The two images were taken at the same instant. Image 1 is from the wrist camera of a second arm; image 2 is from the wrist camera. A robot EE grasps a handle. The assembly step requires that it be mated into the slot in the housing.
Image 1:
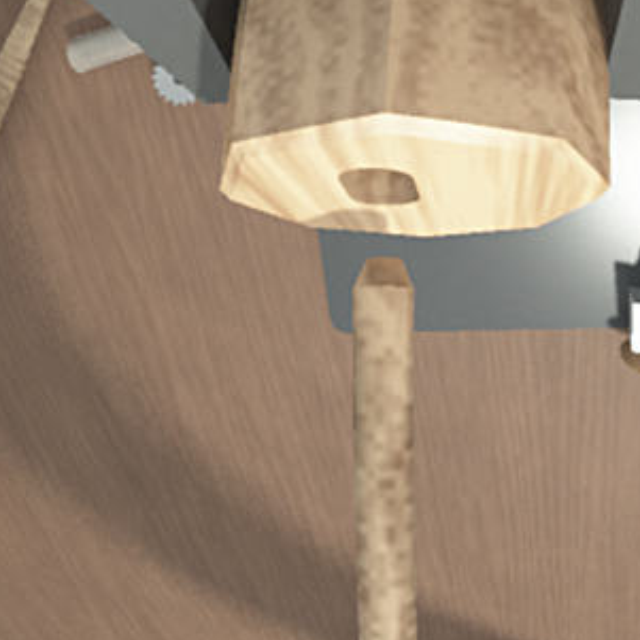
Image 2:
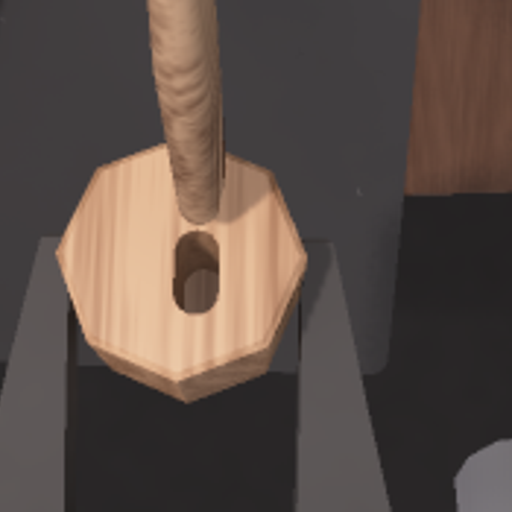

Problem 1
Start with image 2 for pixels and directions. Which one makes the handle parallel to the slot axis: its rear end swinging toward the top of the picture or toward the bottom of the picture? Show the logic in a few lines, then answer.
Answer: Leading end at (203, 193)
50 mm back along its center line: (189, 74)
If it were straight, that would be at (190, 98)
The difference has a component of 23.6 px toward the top of the picture
At about 6.22 px/mm, that's 23.6 / 6.22 = 3.8 mm
Its rear end leans asin(3.8 / 50) = 4° that way, so its leading end points toward the bottom of the picture
Answer: Down

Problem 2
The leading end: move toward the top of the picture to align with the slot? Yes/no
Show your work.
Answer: Leading end at (203, 193), slot at (196, 272)
Gap along the axis ≈ 6.3 mm
Pushed straight in, it lands at (204, 202)
Its miss has a component of 70.0 px toward the top of the picture
Scale that way ≈ 4.99 px/mm
Offset = 70.0 / 4.99 = 14.0 mm
Answer: No

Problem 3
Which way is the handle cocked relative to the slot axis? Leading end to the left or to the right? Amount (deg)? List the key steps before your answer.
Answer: Leading end at (203, 193)
50 mm back along its center line: (189, 74)
If it were straight, that would be at (190, 98)
The difference has a component of 2.1 px to the left
At about 6.7 px/mm, that's 2.1 / 6.7 = 0.3 mm
Its rear end leans asin(0.3 / 50) = 0° that way
Answer: 0°
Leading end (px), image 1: (384, 261)
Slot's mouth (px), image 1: (380, 188)
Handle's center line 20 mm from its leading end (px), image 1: (384, 410)
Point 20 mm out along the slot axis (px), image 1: (375, 355)
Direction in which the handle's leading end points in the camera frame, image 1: [0.00, -1.00, -0.04]
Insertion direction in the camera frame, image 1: [0.01, -1.00, 0.04]
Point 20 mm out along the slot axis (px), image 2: (191, 247)
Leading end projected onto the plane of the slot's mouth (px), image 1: (386, 216)

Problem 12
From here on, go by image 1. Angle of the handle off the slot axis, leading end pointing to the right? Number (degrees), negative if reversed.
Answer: -1

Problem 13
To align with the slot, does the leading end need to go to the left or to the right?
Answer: Left

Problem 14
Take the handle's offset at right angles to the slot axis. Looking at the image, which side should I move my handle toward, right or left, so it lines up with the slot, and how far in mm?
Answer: Left, 0.9 mm
